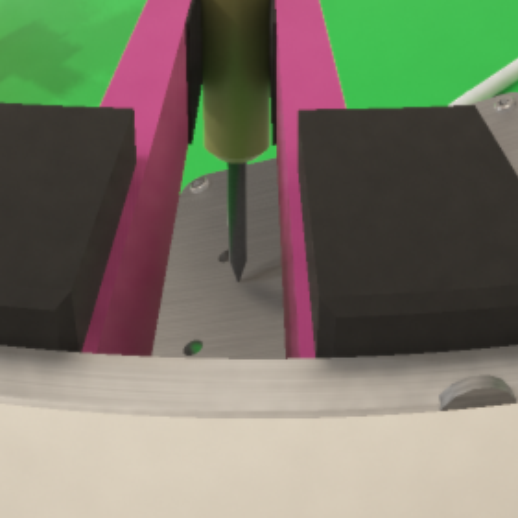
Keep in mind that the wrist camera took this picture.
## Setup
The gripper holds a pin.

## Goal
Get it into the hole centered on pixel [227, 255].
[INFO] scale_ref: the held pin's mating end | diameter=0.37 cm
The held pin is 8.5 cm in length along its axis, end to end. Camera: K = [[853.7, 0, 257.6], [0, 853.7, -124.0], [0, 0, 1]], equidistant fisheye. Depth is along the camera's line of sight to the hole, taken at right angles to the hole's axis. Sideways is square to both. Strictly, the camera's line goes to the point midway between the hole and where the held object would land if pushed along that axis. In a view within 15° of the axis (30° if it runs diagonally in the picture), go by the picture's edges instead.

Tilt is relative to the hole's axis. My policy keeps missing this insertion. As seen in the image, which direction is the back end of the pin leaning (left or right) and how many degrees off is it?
Right, 25 degrees
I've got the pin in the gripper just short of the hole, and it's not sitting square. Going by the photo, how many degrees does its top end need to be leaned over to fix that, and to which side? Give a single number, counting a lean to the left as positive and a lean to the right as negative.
25°
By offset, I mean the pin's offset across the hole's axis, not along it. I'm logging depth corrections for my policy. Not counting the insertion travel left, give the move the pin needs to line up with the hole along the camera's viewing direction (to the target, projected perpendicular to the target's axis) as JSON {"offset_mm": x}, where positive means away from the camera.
{"offset_mm": 11}
